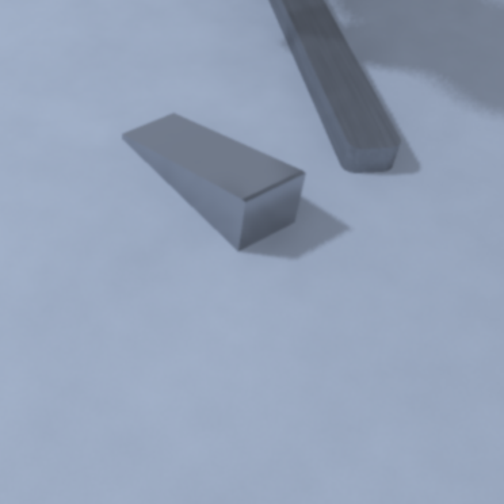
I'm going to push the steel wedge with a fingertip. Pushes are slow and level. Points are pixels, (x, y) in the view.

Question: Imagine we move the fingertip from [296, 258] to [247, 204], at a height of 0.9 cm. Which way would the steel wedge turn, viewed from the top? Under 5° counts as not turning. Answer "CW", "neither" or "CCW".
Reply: neither
